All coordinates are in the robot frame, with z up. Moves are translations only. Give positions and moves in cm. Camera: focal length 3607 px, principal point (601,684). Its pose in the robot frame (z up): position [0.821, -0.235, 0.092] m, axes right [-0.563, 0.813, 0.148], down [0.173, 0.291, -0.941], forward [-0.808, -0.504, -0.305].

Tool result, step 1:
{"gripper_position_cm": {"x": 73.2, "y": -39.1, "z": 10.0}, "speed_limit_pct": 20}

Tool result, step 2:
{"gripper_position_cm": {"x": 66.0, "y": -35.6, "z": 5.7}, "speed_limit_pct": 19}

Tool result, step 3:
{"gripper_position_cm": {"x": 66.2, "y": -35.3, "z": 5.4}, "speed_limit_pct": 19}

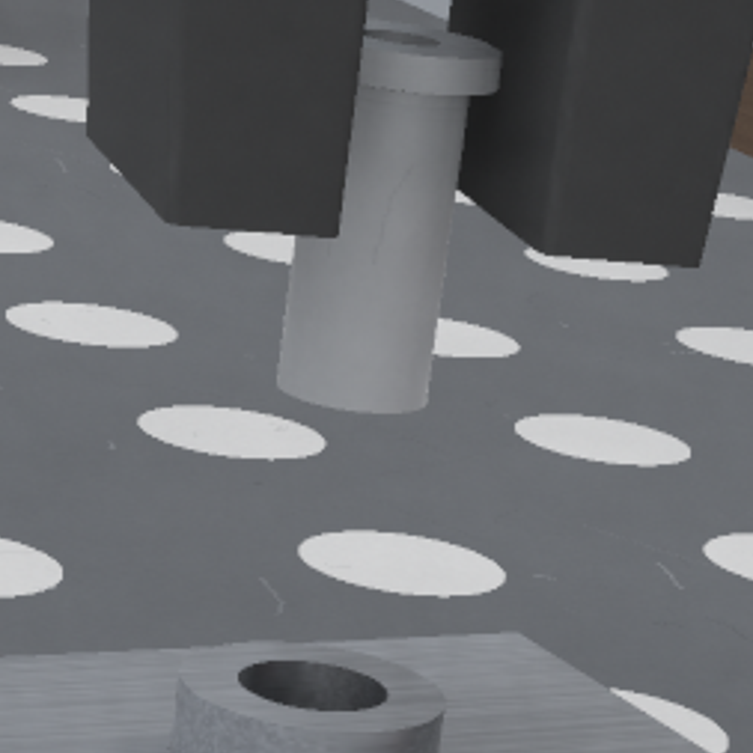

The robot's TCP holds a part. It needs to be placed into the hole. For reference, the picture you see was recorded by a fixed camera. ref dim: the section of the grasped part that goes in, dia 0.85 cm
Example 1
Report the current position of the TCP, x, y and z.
{"x": 66.2, "y": -35.3, "z": 5.4}

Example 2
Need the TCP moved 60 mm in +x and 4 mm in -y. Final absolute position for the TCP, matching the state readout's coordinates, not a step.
{"x": 72.2, "y": -35.7, "z": 5.4}

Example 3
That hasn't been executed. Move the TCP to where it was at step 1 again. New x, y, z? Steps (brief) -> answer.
Now at {"x": 66.2, "y": -35.3, "z": 5.4}
Move by {"x": 7.0, "y": -3.8, "z": 4.6}
x: 66.2 + 7.0 = 73.2
y: -35.3 - 3.8 = -39.1
z: 5.4 + 4.6 = 10.0
So: {"x": 73.2, "y": -39.1, "z": 10.0}

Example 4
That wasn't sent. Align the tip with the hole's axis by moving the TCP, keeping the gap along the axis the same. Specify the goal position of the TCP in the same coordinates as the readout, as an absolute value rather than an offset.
{"x": 66.2, "y": -35.3, "z": 5.4}
